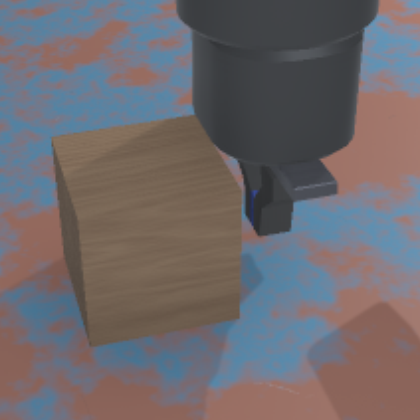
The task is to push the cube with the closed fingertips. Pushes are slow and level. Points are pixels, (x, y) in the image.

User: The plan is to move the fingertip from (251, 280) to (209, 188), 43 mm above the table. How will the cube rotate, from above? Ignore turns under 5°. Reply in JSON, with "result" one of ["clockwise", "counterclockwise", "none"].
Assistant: {"result": "counterclockwise"}
